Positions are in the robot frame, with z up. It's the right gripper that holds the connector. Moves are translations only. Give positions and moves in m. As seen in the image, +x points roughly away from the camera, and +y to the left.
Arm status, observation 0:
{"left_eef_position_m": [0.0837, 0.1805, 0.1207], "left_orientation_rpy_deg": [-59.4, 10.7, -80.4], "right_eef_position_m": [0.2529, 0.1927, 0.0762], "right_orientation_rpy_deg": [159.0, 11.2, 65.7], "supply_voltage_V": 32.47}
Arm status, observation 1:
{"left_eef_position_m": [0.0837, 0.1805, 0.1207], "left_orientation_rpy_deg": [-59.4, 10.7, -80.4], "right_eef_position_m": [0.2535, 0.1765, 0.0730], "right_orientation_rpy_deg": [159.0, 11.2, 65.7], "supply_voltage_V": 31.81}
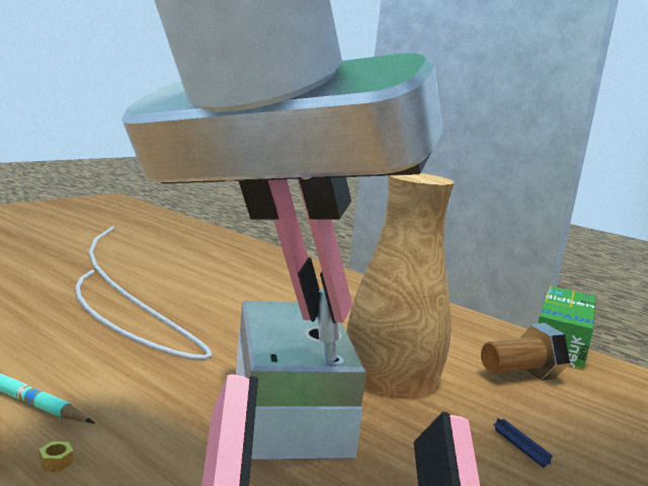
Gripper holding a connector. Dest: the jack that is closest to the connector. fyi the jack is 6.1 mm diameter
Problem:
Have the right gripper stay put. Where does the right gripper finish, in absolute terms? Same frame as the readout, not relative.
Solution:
[0.2535, 0.1765, 0.0730]

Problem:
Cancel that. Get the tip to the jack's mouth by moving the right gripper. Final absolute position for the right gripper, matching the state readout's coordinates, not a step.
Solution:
[0.2560, 0.1754, 0.0725]
